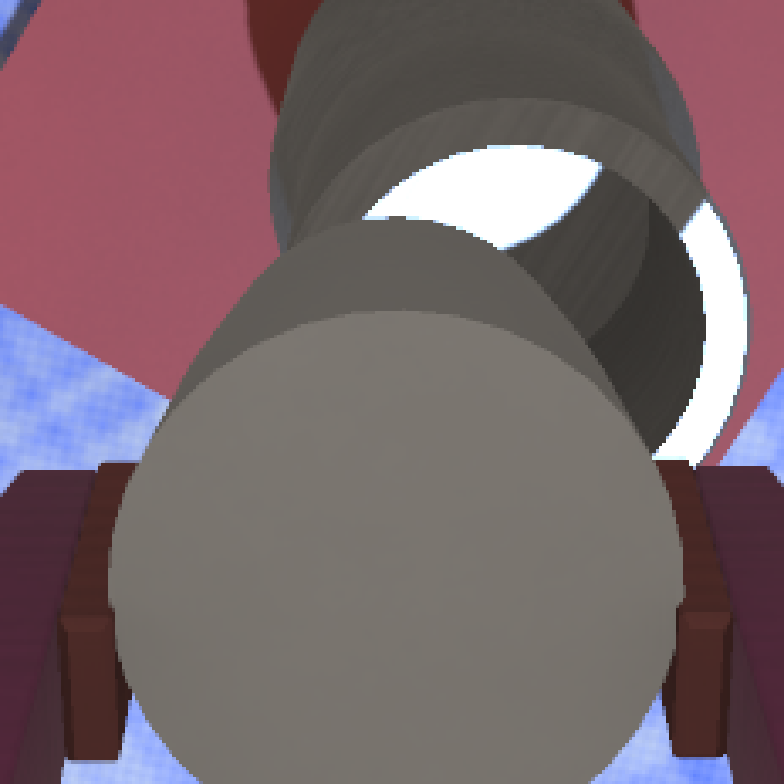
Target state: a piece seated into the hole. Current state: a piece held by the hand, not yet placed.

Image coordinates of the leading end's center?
[394, 394]
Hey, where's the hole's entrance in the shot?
[514, 334]
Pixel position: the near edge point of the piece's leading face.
[375, 217]
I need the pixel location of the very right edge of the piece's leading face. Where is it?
[575, 375]
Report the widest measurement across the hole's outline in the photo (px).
384 px
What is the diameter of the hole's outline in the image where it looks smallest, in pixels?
365 px
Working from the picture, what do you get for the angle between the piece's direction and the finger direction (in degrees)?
9°
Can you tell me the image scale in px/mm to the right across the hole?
16.3
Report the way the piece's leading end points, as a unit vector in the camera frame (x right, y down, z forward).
[-0.02, -0.20, 0.98]
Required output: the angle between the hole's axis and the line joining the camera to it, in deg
17°
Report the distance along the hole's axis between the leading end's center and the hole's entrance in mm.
11.0 mm
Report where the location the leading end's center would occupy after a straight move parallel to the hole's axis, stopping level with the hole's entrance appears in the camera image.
[394, 338]
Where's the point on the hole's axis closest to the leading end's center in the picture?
[525, 389]
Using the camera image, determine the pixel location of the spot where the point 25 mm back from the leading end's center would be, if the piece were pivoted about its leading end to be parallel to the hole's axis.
[396, 565]
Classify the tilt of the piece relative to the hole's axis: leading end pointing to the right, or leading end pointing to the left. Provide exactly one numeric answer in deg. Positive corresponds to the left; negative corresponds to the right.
0
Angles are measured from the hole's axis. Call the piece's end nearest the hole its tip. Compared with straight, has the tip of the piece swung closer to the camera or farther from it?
farther
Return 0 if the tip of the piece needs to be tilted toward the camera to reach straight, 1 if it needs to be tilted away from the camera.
0
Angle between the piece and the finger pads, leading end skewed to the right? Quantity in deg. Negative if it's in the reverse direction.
0
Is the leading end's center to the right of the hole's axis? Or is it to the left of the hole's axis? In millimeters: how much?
Left, 7.4 mm
